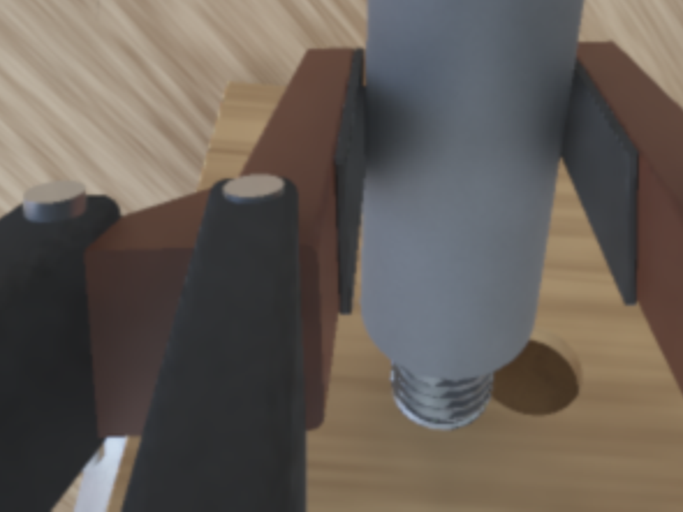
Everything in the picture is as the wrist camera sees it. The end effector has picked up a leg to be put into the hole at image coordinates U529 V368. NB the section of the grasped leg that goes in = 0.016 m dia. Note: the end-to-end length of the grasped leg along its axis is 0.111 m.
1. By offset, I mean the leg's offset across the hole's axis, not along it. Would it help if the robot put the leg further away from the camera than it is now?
Yes
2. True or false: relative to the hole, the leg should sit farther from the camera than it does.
True
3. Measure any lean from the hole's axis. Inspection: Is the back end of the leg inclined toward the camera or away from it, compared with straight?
The back end is inclined 1.7° toward the camera.
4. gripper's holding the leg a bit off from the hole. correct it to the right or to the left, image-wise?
to the right
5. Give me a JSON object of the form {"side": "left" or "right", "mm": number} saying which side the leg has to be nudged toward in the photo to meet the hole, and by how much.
{"side": "right", "mm": 13.0}
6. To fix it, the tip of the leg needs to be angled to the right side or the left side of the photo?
It needs to be angled to the left side.
